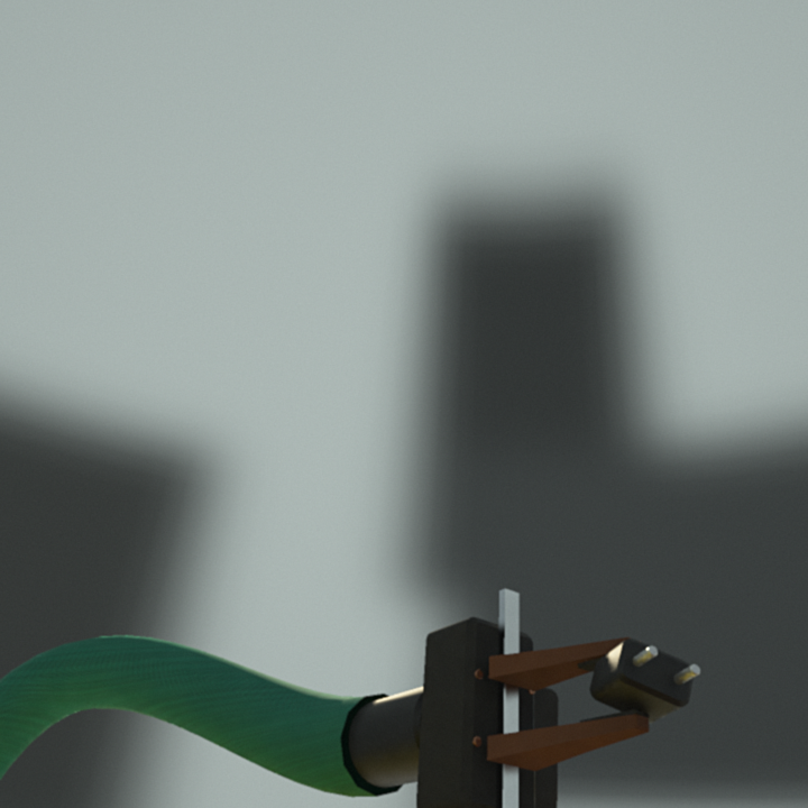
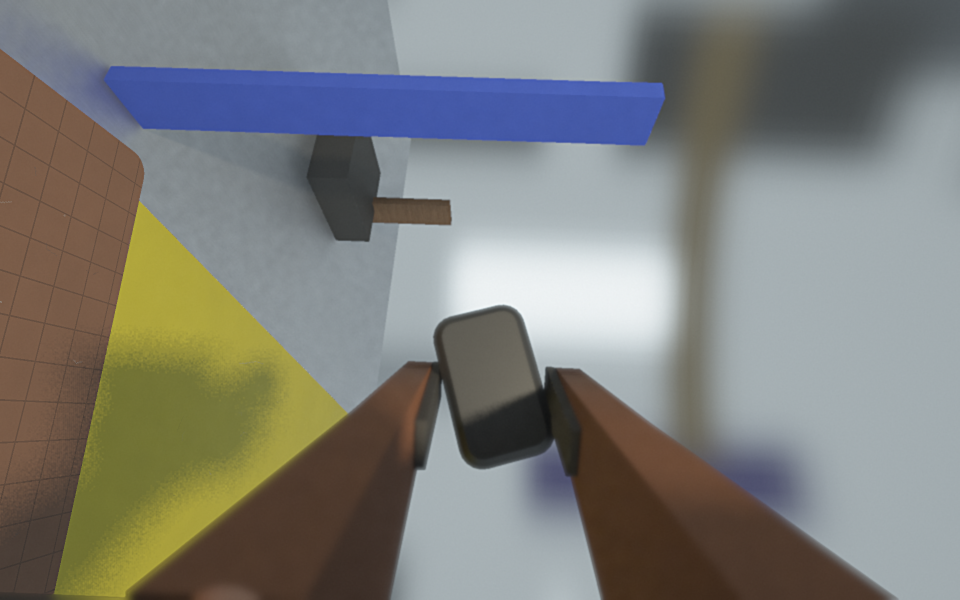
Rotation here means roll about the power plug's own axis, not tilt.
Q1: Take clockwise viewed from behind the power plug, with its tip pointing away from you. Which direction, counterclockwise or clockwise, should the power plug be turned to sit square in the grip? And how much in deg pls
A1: Clockwise, 16.8°

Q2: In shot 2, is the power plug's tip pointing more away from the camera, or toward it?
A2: Away
